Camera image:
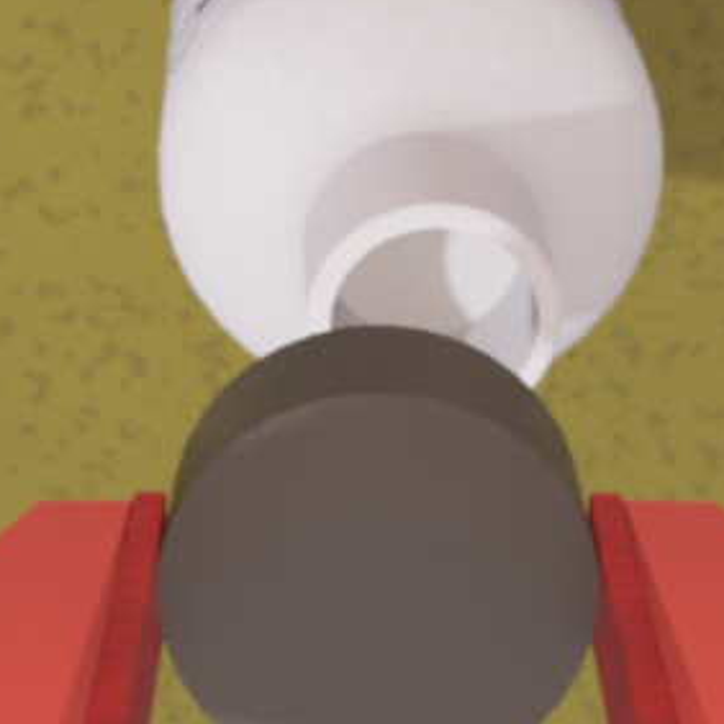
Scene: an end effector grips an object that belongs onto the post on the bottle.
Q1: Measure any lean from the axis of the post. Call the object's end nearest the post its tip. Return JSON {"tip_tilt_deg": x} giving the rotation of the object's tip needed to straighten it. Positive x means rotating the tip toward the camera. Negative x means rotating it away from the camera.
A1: {"tip_tilt_deg": 6.4}

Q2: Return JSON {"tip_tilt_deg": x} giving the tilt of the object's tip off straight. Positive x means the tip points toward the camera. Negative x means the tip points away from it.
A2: {"tip_tilt_deg": -6.4}

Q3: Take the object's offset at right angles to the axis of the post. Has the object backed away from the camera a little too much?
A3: No

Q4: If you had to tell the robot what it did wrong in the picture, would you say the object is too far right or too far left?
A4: I'd say it's too far left.

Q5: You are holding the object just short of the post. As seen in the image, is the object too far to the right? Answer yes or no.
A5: No
